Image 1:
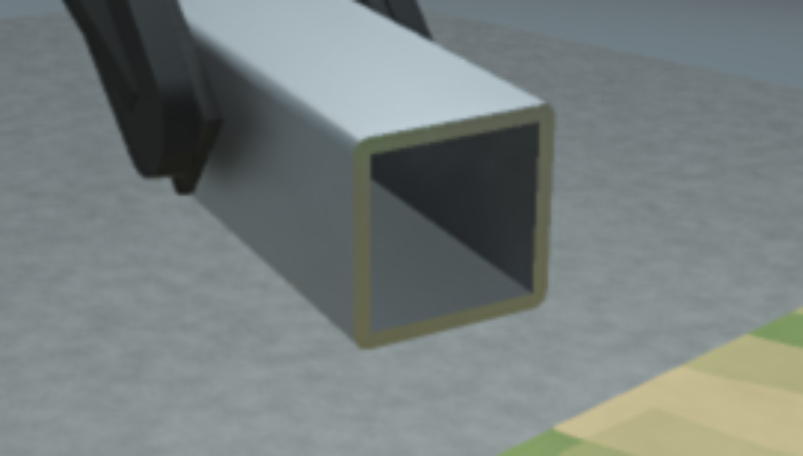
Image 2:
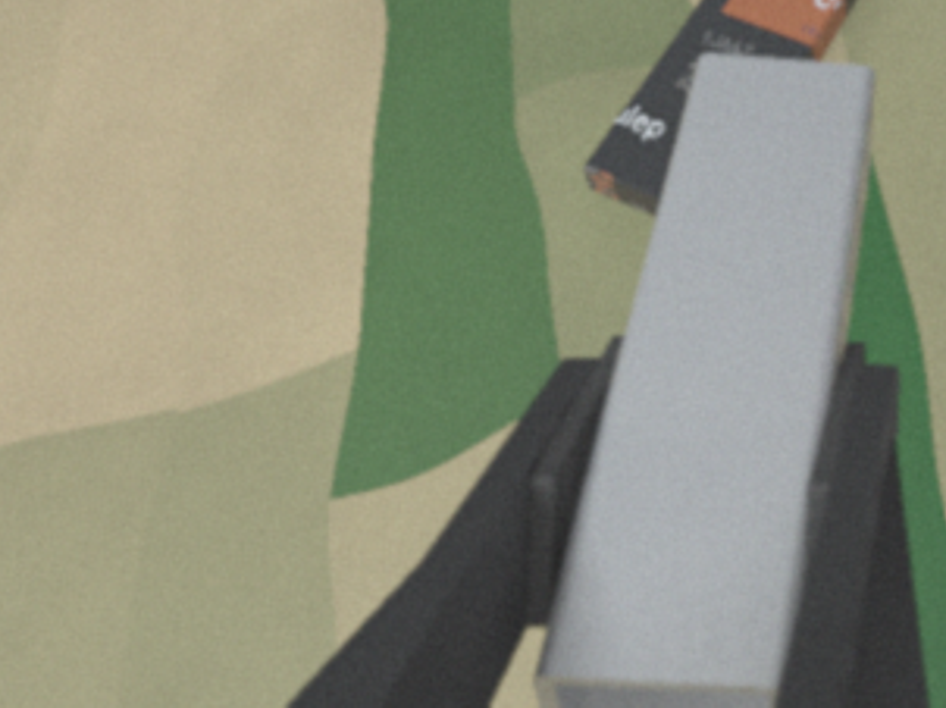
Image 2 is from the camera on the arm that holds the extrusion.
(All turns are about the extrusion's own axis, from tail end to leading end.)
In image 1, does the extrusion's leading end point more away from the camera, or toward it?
toward
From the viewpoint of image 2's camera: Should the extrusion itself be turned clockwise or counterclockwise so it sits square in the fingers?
counterclockwise
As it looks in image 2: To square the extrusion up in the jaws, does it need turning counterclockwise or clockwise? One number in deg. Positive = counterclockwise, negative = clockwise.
+5.0
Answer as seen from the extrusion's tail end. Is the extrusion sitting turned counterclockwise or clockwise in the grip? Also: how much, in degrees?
clockwise, 5.0°
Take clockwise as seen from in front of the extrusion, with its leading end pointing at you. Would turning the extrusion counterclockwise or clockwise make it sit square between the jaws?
clockwise
